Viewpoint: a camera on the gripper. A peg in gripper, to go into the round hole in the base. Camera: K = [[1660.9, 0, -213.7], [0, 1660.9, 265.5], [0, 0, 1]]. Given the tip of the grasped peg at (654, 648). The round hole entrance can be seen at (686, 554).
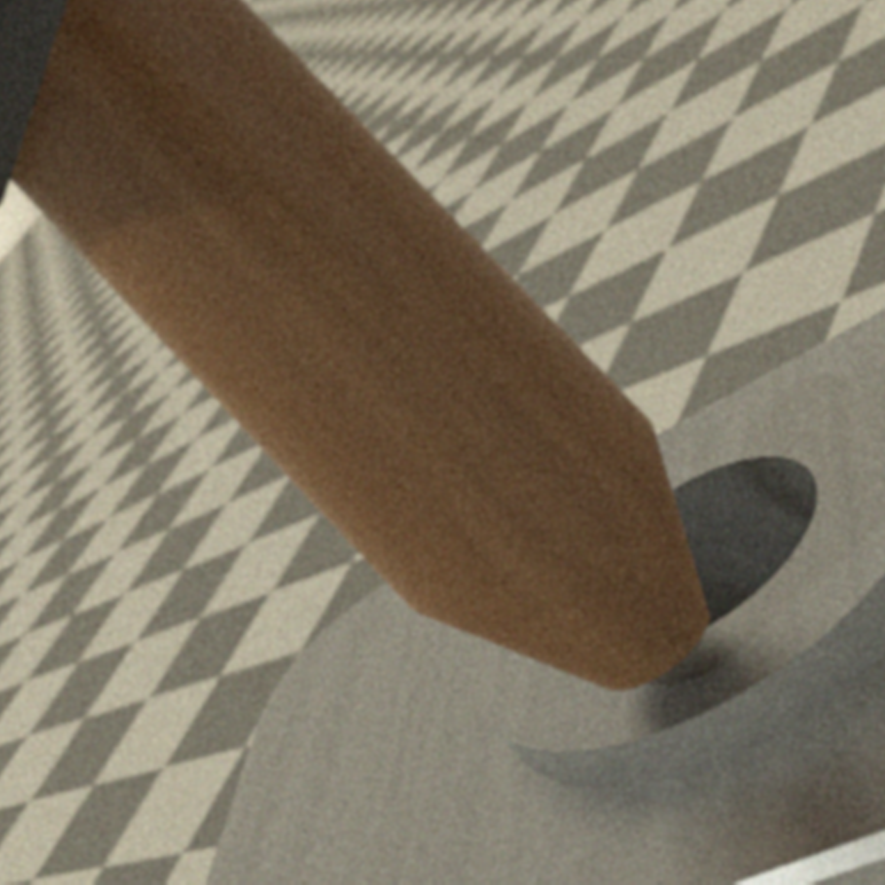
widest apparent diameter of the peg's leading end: 128 px
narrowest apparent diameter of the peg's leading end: 51 px
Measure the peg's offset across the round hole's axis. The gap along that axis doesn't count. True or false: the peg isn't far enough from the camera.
True
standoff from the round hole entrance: 1.4 mm
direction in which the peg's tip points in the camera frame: [0.67, 0.74, -0.10]
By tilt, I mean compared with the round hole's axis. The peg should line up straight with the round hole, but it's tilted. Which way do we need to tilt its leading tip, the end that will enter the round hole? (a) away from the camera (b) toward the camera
a
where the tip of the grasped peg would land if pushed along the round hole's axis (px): (674, 668)
